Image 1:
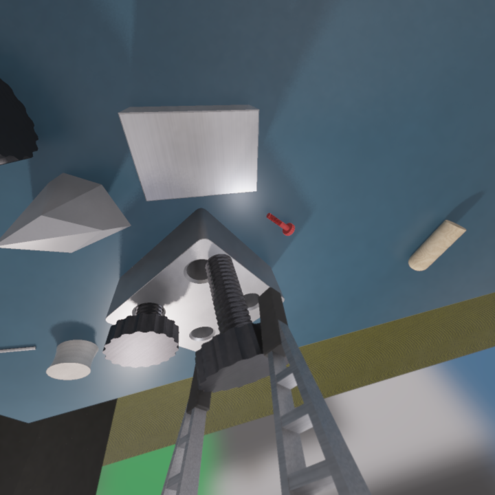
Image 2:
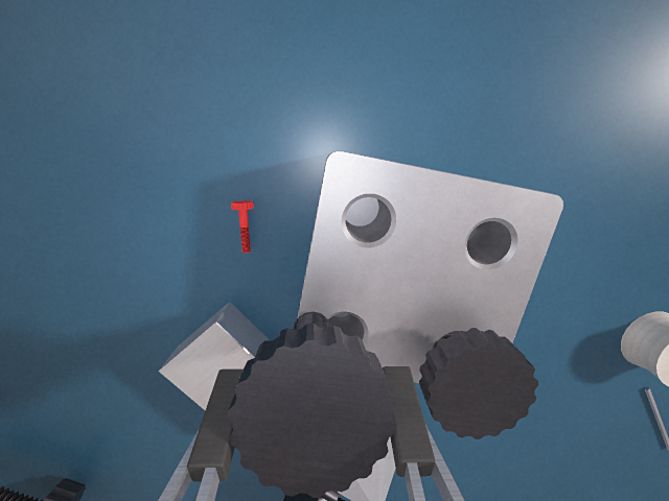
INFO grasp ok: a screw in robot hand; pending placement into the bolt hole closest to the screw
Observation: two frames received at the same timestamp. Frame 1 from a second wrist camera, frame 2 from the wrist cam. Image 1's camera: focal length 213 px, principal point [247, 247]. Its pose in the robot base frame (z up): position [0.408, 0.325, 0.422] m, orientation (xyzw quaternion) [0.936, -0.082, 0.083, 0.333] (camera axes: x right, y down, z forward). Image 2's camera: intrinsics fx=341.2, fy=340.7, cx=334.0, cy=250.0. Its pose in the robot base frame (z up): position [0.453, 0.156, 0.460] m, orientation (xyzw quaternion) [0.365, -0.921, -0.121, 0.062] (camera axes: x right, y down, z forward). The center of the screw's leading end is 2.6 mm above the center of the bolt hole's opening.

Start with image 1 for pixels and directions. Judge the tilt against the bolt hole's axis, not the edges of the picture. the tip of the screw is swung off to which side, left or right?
left
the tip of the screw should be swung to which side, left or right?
right
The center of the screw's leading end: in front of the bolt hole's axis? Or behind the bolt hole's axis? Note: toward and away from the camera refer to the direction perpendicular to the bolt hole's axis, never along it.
In front
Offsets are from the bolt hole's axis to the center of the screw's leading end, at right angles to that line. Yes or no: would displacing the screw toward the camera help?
No
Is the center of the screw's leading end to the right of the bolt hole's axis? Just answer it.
Yes
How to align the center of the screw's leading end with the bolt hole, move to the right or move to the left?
Left
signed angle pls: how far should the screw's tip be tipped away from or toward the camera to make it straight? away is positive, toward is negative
+7°
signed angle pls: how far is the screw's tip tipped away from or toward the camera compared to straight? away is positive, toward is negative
-7°
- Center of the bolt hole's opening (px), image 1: [201, 271]
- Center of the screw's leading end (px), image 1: [218, 262]
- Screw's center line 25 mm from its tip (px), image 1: [226, 291]
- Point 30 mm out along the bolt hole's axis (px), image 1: [203, 305]
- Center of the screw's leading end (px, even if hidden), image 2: [312, 330]
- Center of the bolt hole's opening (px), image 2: [343, 334]
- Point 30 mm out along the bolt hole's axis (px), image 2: [347, 370]
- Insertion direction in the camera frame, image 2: [-0.02, -0.27, 0.96]
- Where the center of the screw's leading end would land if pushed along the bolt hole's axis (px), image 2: [312, 327]
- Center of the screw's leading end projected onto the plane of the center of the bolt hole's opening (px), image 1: [218, 260]
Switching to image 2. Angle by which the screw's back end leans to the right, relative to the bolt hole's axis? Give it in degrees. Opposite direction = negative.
3
